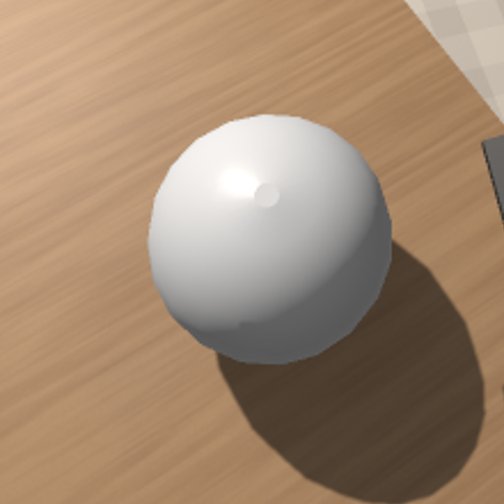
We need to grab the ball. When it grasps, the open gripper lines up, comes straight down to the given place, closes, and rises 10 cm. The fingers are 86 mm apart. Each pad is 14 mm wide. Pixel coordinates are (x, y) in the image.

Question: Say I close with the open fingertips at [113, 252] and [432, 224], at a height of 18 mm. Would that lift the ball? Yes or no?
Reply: Yes
